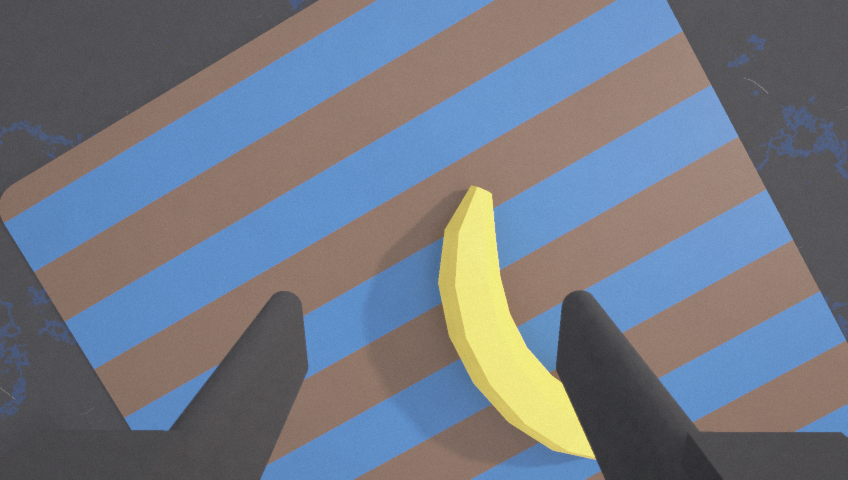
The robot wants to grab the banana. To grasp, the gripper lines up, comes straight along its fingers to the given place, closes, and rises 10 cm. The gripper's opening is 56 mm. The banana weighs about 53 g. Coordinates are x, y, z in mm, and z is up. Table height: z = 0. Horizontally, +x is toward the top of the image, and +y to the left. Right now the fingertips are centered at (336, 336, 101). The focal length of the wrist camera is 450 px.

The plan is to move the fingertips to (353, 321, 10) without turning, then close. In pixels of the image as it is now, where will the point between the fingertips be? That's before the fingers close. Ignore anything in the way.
(468, 236)

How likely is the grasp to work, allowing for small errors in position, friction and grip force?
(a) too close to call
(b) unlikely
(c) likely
a

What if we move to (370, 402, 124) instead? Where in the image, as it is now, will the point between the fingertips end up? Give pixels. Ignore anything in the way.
(49, 174)

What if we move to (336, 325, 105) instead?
(486, 338)

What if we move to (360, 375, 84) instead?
(283, 226)

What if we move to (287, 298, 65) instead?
(555, 459)

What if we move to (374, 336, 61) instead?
(431, 179)

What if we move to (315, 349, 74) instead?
(386, 379)

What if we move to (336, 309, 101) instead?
(553, 333)

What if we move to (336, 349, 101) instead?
(376, 332)
